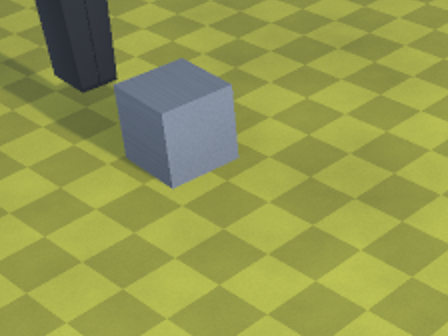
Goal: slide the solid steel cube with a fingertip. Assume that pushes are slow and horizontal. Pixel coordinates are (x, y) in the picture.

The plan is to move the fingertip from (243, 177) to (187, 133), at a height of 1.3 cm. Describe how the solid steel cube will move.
It slides along with almost no turn.
